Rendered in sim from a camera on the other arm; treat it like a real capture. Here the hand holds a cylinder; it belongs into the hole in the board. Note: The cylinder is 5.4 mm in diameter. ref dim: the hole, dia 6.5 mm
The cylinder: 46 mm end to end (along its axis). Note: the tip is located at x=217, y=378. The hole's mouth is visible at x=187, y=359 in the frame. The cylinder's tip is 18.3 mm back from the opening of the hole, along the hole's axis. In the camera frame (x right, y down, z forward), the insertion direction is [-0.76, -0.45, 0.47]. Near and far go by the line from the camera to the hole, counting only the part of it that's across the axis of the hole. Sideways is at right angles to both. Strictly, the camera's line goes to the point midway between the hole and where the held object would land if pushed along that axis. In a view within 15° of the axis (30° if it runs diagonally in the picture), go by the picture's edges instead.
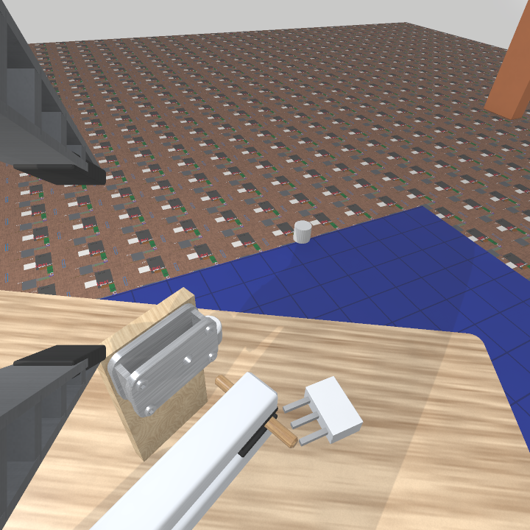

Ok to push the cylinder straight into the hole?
No. Move the cylinder 3 mm down in the image and 1 mm towards the camera. Then push it straight in.
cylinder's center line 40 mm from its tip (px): x=283, y=434
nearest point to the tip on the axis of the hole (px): x=213, y=382
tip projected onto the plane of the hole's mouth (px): x=191, y=356
